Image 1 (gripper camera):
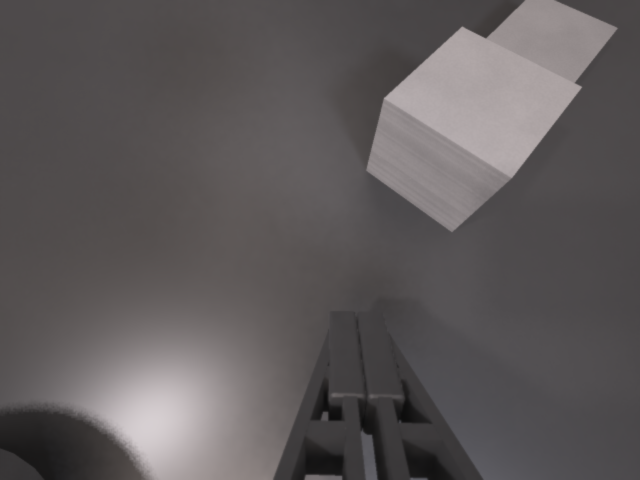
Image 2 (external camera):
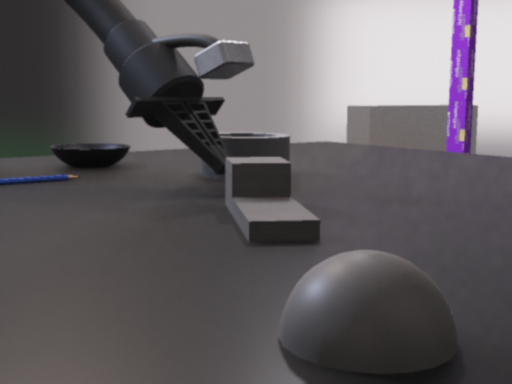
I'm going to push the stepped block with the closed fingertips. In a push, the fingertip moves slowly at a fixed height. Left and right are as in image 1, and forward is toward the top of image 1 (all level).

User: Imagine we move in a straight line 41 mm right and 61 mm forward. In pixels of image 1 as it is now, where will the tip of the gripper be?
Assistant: (453, 163)

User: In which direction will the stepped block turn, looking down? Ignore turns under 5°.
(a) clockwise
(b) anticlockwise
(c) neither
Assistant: c
